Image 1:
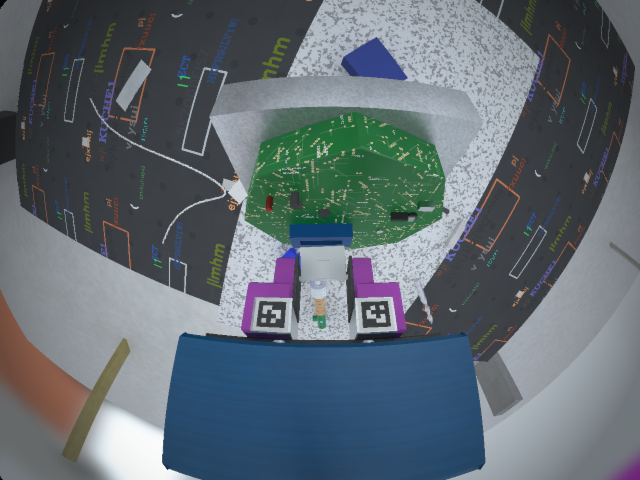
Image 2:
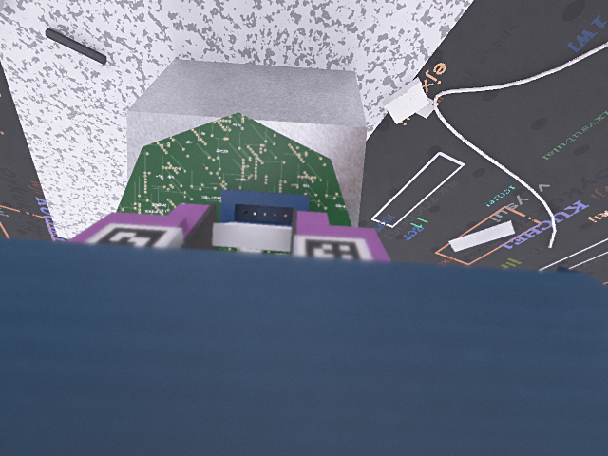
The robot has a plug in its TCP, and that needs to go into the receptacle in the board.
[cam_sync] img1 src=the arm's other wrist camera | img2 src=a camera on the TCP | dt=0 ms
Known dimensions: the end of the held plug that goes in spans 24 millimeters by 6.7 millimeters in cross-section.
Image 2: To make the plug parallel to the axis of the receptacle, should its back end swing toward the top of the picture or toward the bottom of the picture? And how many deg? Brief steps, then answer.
Leading end at (260, 233)
10 mm back along its center line: (255, 235)
If it were straight, that would be at (256, 237)
The difference has a component of 2.1 px toward the top of the picture
At about 2.8 px/mm, that's 2.1 / 2.8 = 0.8 mm
Its back end leans asin(0.8 / 10) = 5° that way, so its leading end points toward the bottom of the picture
Final answer: down, 5°
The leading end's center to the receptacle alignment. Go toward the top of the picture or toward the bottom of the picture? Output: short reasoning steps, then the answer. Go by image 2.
Leading end at (260, 233), receptacle at (264, 214)
Gap along the axis ≈ 5.4 mm
Pushed straight in, it lands at (262, 231)
Its miss has a component of 16.8 px toward the bottom of the picture
Scale that way ≈ 2.45 px/mm
Offset = 16.8 / 2.45 = 6.9 mm
Final answer: up
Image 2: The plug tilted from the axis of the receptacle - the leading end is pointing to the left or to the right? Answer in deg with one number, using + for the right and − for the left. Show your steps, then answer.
Leading end at (260, 233)
10 mm back along its center line: (255, 235)
If it were straight, that would be at (256, 237)
The difference has a component of 0.6 px to the left
At about 2.84 px/mm, that's 0.6 / 2.84 = 0.2 mm
Its back end leans asin(0.2 / 10) = 1° that way, so its leading end points to the right
Final answer: 1
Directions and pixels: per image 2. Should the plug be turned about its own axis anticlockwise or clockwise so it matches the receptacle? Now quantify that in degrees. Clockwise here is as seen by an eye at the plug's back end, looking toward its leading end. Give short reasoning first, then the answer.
Across its leading end, its midline runs from (259, 241) to (260, 224)
Matched to the receptacle, that would run from (259, 241) to (260, 224)
So it's rolled about 0°
Final answer: 0°
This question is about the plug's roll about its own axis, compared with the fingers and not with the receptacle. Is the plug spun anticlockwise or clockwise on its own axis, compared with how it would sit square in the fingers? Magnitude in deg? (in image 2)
clockwise, 1°
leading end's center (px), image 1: (322, 247)
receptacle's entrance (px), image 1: (321, 242)
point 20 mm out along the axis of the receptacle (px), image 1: (321, 276)
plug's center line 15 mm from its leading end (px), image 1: (323, 274)
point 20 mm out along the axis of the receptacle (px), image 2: (257, 219)
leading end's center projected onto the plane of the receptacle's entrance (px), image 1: (322, 238)
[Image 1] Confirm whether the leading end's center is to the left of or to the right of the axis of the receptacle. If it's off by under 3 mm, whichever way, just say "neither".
neither
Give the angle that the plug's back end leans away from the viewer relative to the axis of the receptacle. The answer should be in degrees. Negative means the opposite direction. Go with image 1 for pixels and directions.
4
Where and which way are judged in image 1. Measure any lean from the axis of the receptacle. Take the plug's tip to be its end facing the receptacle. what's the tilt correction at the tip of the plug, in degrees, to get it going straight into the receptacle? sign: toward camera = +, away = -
-4°
